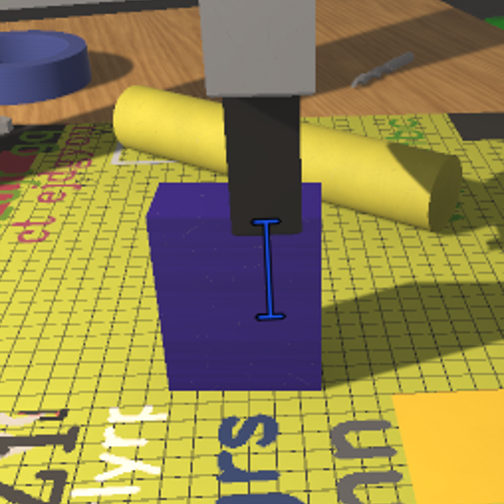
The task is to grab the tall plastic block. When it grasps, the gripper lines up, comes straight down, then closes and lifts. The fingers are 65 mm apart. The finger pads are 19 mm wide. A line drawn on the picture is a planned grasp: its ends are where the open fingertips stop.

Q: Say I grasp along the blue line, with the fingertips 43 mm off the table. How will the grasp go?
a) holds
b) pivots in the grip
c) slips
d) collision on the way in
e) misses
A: a
